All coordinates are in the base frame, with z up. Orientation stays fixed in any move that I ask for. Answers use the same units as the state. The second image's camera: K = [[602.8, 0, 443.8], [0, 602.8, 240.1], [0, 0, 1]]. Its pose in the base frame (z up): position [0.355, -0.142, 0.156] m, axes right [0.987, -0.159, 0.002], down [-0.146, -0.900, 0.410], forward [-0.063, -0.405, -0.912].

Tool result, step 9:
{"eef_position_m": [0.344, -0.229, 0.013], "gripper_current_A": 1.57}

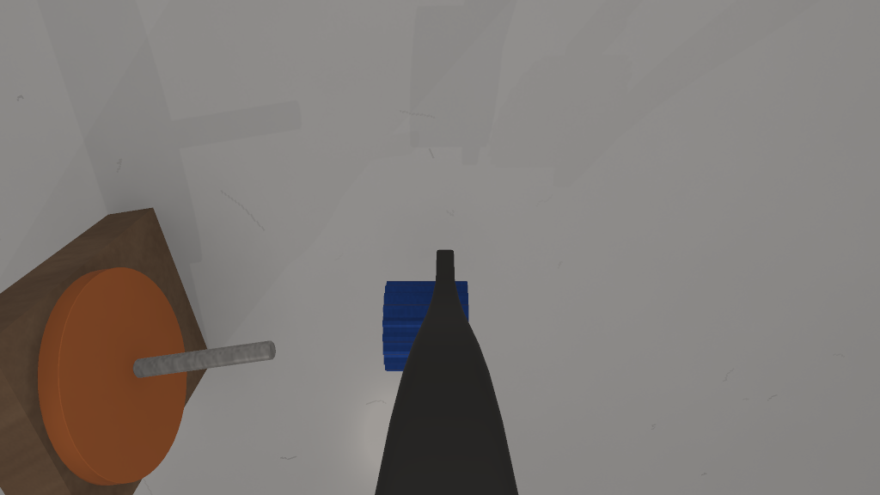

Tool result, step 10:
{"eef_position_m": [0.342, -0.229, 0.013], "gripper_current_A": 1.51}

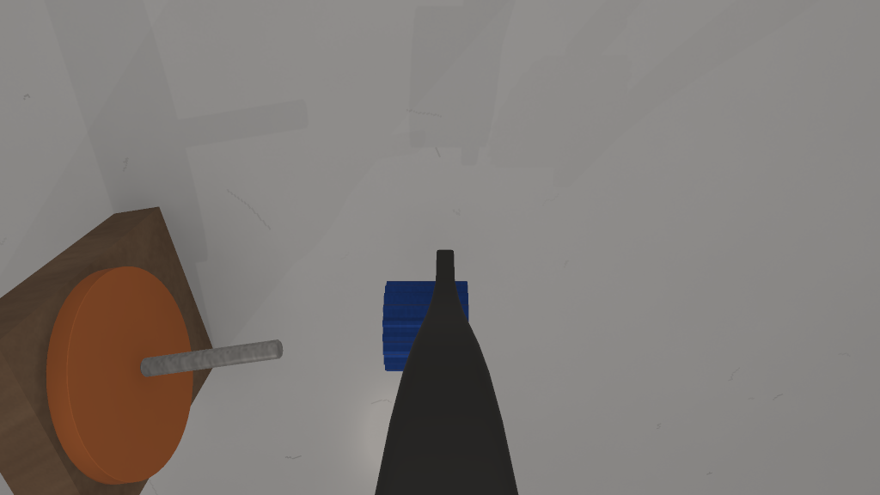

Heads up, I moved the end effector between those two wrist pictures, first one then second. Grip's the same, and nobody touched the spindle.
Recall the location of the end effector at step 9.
[0.344, -0.229, 0.013]
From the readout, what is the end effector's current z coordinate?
0.013
